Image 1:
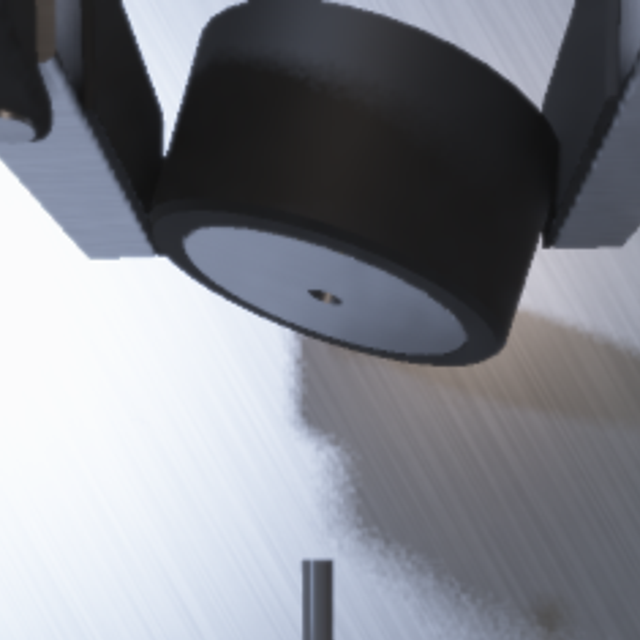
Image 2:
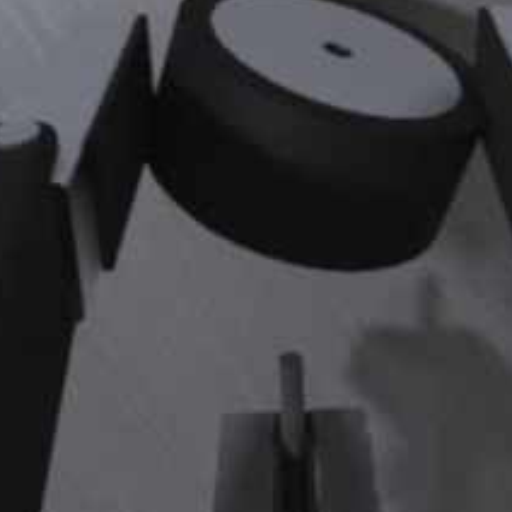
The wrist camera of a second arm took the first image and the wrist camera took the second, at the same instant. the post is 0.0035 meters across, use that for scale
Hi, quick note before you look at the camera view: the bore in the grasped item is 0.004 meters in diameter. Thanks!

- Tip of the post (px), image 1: (317, 560)
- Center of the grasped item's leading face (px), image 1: (325, 297)
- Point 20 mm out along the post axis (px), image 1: (315, 368)
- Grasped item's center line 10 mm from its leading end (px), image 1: (353, 204)
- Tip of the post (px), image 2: (290, 359)
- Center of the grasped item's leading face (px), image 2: (293, 178)
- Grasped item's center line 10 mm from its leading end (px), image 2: (315, 113)
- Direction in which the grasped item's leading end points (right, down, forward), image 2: [-0.30, 0.87, 0.40]
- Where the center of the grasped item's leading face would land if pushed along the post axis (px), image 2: (298, 346)
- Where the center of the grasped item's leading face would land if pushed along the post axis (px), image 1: (328, 561)
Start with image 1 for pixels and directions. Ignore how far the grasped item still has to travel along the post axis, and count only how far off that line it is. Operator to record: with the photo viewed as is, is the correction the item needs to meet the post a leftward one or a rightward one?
Leftward
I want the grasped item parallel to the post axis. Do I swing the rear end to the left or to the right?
Left
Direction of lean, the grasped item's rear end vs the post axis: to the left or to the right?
Right
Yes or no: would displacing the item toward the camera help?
Yes
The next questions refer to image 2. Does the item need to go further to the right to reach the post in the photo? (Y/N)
N
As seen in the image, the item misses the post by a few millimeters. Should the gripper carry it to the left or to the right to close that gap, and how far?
To the left, 1.2 mm
